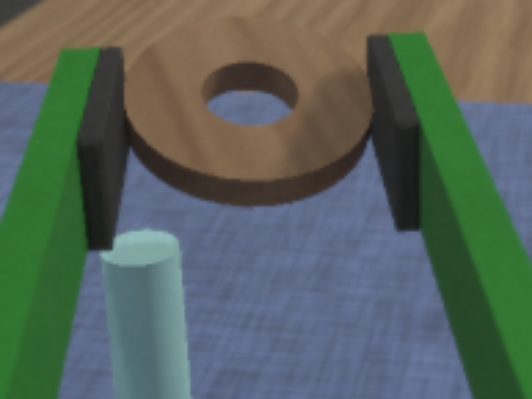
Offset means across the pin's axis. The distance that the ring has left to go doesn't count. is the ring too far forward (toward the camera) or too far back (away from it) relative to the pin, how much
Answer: too far forward, 12.1 mm
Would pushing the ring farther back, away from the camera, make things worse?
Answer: No
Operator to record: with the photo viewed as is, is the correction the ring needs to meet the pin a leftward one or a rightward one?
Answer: Leftward
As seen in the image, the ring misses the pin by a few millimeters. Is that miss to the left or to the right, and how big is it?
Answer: To the right, 13.0 mm
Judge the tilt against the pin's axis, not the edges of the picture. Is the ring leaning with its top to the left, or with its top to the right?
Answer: Top to the right
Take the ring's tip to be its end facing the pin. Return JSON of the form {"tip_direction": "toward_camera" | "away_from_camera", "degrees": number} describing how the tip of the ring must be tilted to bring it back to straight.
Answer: {"tip_direction": "toward_camera", "degrees": 21}
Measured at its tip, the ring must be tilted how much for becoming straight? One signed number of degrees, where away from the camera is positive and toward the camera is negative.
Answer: -21°
